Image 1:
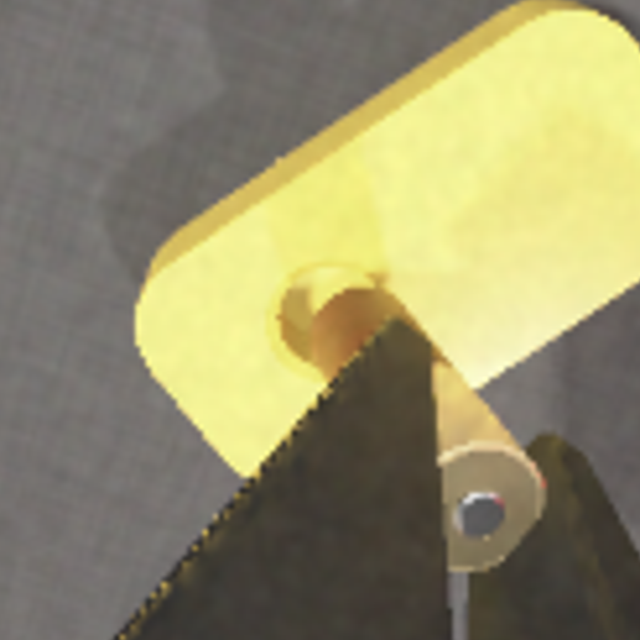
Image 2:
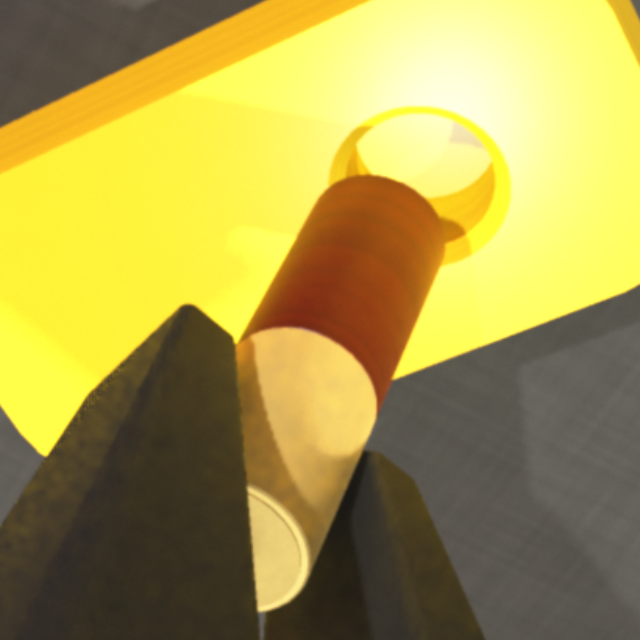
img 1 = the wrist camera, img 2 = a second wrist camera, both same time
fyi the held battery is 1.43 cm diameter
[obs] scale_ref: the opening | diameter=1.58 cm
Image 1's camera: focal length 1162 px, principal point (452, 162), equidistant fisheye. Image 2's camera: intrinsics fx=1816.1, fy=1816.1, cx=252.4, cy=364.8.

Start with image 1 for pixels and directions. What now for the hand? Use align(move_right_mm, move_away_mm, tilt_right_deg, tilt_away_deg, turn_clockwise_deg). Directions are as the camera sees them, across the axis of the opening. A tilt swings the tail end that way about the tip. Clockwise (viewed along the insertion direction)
align(-3.7, 1.2, -10, 2, 0)
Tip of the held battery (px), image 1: (360, 334)
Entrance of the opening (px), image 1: (332, 323)
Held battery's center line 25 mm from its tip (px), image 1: (408, 408)
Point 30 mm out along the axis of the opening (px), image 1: (342, 422)
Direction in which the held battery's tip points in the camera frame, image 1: [-0.30, -0.21, 0.93]
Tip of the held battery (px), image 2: (377, 234)
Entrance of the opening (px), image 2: (419, 189)
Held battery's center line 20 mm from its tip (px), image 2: (324, 342)
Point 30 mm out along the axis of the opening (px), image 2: (399, 343)
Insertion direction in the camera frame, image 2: [0.14, -0.55, 0.83]
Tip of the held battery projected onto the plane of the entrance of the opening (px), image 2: (383, 198)
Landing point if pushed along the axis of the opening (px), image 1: (357, 312)
